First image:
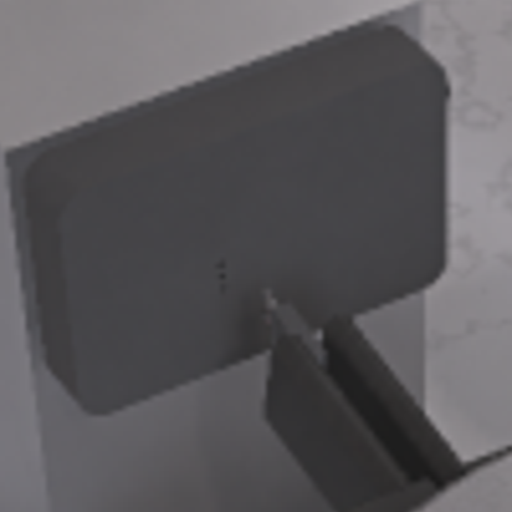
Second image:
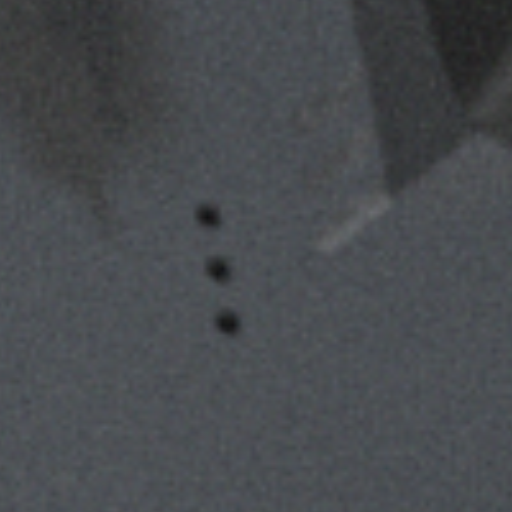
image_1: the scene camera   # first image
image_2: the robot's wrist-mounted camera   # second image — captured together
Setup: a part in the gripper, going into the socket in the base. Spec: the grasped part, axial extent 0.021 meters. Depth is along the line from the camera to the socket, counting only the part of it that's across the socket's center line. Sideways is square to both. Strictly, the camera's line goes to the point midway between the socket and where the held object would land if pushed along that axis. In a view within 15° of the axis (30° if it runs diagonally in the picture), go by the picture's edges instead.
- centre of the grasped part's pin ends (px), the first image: (265, 303)
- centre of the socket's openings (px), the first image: (222, 277)
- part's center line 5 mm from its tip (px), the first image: (277, 320)
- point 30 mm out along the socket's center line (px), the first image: (311, 373)
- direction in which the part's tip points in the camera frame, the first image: [-0.44, -0.72, 0.54]
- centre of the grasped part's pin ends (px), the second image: (313, 181)
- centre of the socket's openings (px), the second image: (218, 266)
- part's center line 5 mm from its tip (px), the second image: (383, 123)
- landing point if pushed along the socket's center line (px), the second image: (189, 299)
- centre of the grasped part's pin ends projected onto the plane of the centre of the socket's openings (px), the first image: (230, 266)
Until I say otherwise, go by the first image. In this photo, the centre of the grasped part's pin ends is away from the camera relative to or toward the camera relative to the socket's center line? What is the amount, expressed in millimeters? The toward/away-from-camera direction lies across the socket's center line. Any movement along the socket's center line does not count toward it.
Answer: toward, 0.5 mm
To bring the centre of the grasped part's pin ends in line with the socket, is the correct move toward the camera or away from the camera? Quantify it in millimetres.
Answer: away, 0.5 mm
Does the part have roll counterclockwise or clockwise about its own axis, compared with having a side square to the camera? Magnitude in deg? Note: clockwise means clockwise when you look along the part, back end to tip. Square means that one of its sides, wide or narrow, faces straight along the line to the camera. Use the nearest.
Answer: Unclear from this view: probably between 55° clockwise and 8° clockwise. I'd look again from closer, or from another side.
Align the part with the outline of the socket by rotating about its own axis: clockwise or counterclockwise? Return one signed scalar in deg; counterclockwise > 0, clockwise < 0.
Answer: +3
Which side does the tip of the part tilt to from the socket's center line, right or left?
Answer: right
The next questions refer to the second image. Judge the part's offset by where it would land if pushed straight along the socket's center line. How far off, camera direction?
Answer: 2.4 mm too close to the camera.
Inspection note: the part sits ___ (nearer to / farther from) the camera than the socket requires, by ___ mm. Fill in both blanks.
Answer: Nearer to, 2.4 mm
